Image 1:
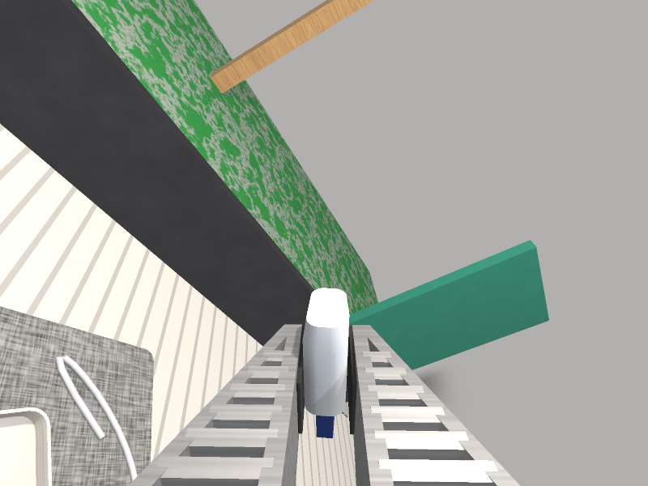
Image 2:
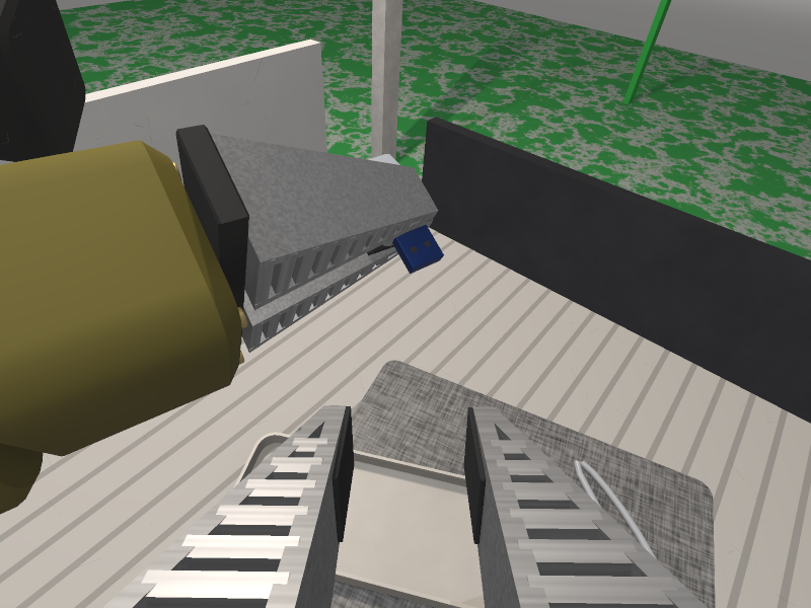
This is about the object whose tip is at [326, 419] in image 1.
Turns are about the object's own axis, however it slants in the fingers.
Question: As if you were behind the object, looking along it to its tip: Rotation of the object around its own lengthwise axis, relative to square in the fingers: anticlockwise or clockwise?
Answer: Clockwise
